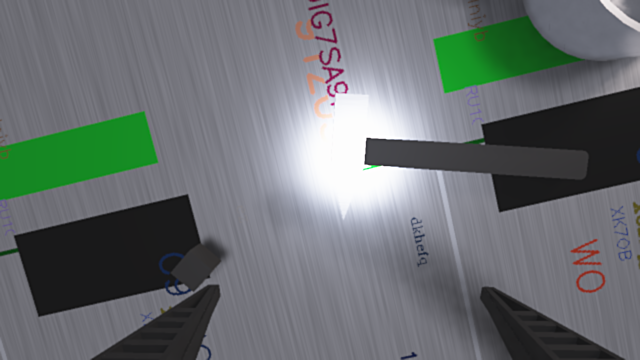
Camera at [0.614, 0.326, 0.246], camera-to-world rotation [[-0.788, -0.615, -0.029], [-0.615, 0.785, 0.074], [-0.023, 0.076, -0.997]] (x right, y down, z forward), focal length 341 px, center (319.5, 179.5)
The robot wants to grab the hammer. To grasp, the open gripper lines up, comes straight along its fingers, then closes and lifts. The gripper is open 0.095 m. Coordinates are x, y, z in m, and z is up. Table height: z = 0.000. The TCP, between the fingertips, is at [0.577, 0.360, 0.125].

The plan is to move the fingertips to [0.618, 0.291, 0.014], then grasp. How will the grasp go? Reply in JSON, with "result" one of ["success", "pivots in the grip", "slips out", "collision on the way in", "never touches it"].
{"result": "success"}
